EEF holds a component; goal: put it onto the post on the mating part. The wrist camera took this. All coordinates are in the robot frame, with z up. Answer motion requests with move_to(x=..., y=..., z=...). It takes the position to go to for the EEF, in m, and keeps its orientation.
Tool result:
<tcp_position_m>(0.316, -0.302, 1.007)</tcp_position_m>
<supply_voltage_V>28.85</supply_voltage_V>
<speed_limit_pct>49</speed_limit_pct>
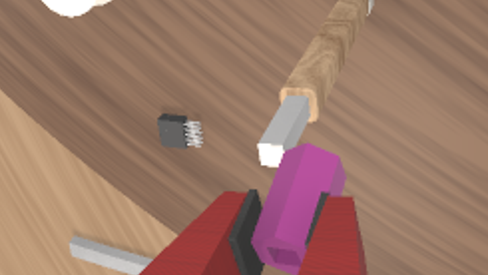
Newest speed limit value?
49%
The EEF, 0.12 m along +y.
move_to(x=0.316, y=-0.182, z=1.007)
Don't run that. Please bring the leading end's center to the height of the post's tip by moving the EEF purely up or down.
move_to(x=0.316, y=-0.302, z=1.004)
